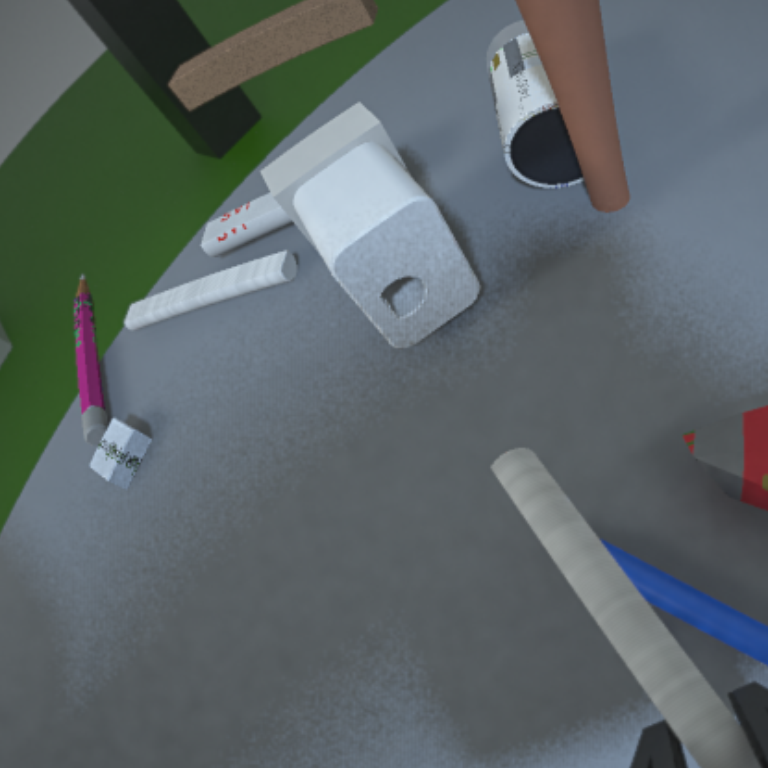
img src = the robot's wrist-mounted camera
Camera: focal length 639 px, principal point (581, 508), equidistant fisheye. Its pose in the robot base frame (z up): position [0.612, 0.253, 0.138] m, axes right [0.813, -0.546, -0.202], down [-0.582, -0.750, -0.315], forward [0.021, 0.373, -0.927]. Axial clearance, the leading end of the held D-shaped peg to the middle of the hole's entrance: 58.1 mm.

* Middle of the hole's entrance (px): (402, 298)
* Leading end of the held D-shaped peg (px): (511, 468)
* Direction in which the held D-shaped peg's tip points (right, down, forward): [-0.52, -0.68, 0.52]
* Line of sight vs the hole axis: 43.5 degrees
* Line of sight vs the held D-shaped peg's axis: 51.8 degrees
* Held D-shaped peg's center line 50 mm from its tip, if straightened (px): (654, 672)
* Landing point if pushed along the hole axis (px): (399, 303)
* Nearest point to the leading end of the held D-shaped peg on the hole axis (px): (516, 462)
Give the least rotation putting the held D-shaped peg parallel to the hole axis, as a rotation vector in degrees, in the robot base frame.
[10, 0, -1]
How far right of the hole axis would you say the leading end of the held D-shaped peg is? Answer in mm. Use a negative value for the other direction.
-1.5
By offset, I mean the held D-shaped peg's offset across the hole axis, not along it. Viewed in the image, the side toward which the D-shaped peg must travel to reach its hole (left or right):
Right
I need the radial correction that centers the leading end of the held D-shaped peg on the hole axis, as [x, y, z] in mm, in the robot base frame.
[1.5, 0.0, 0.7]
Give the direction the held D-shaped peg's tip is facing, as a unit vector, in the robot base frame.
[-0.01, 0.99, -0.17]
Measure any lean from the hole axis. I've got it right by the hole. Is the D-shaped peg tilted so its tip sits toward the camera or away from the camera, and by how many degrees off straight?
Tip away from the camera, 9.6°
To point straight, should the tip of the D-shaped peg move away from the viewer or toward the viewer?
toward
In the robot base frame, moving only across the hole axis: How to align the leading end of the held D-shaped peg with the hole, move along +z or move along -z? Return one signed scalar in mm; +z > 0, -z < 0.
0.7
